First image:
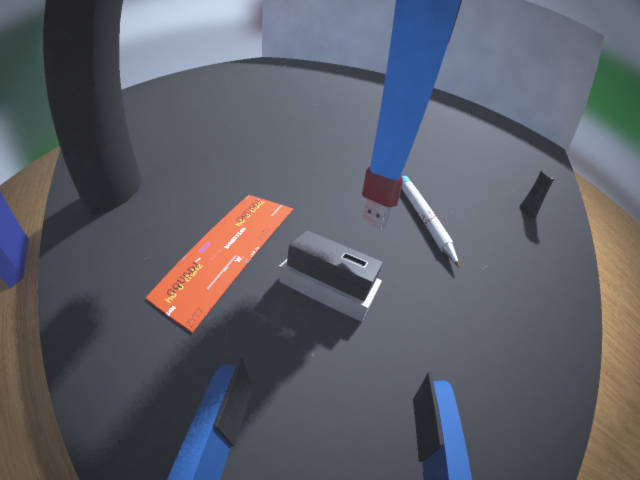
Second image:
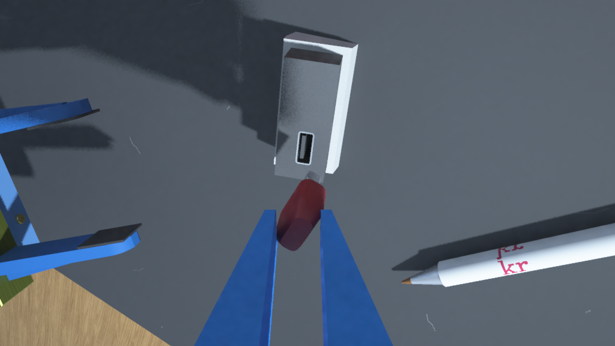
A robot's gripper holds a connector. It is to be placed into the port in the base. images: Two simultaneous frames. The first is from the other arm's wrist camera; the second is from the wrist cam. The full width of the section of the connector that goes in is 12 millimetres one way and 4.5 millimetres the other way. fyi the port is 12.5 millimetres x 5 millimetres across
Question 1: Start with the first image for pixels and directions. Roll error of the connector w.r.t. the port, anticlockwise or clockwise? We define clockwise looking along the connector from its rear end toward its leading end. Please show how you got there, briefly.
Across its leading end, its midline runs from [365, 218] to [383, 228]
Matched to the port, that would run from [362, 220] to [385, 227]
So it's rolled about 23° clockwise
=> Clockwise

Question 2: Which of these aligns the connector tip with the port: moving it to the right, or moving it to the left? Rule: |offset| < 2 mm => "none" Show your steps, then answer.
Leading end at [374, 223], port at [354, 259]
Gap along the axis ≈ 21.3 mm
Pushed straight in, it lands at [363, 258]
Its miss has a component of 7.9 px to the right
Scale that way ≈ 1.91 px/mm
Offset = 7.9 / 1.91 = 4.1 mm
=> Left

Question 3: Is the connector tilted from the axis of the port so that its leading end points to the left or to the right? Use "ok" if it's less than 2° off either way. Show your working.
Leading end at [374, 223]
20 mm back along its center line: [382, 184]
If it were straight, that would be at [385, 185]
The difference has a component of 3.0 px to the left
At about 2.19 px/mm, that's 3.0 / 2.19 = 1.4 mm
Its rear end leans asin(1.4 / 20) = 4° that way, so its leading end points to the right
=> Right

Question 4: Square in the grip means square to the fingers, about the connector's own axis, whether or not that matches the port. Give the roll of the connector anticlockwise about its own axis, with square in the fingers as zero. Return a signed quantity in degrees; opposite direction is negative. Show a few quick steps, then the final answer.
Across its leading end, its midline runs from [365, 218] to [383, 228]
Square in the fingers, that would run from [362, 220] to [386, 226]
So it's rolled about 30° clockwise
=> -30

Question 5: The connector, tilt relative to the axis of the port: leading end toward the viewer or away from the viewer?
Toward

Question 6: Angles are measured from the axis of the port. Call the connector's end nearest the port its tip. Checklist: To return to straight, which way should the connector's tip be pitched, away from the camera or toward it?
The tip should be pitched 3° away from the camera.

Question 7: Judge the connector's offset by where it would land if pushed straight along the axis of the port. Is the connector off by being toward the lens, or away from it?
Away from the lens, 3.5 mm.
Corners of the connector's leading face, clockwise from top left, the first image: [362, 219], [367, 218], [386, 227], [380, 229]
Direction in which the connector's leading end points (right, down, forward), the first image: [-0.12, 0.88, 0.47]
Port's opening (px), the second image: [304, 148]
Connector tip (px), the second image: [306, 186]
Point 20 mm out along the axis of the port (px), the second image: [296, 173]
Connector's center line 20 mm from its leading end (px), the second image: [300, 215]
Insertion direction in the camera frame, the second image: [0.14, -0.48, 0.87]
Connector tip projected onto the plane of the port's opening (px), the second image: [314, 158]

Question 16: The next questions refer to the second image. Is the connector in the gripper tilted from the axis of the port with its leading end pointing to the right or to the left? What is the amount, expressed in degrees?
2° left

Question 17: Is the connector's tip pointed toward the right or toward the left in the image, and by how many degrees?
Toward the left, 2°
